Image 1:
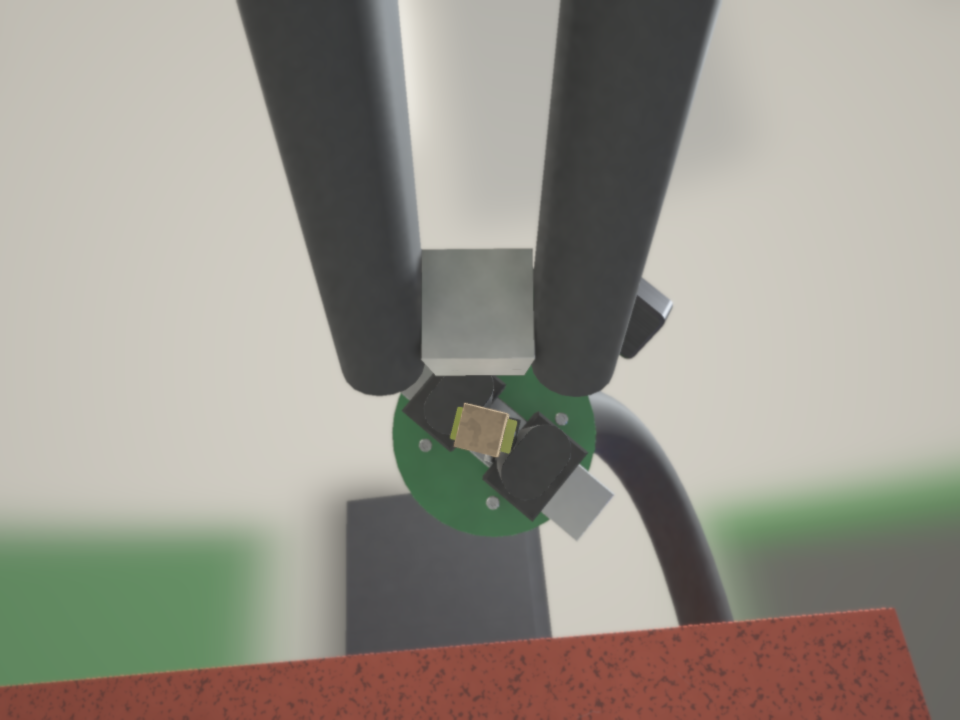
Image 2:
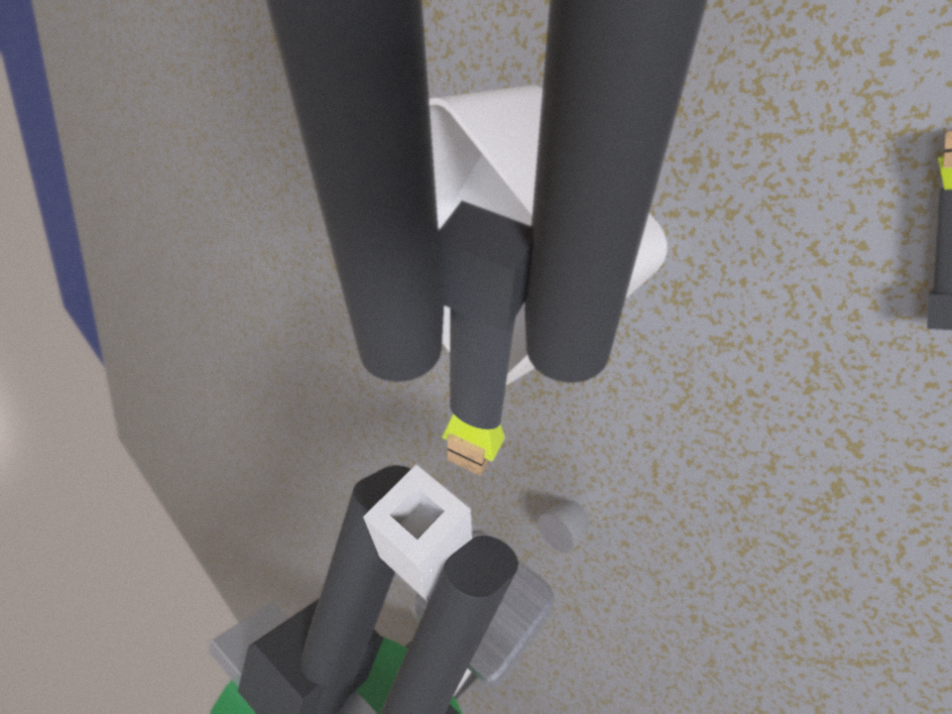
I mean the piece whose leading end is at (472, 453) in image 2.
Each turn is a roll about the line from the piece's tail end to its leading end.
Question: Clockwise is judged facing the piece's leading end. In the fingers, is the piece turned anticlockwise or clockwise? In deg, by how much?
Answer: anticlockwise, 26 deg
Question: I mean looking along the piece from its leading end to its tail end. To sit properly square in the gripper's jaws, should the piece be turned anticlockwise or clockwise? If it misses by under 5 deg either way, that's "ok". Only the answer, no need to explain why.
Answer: clockwise
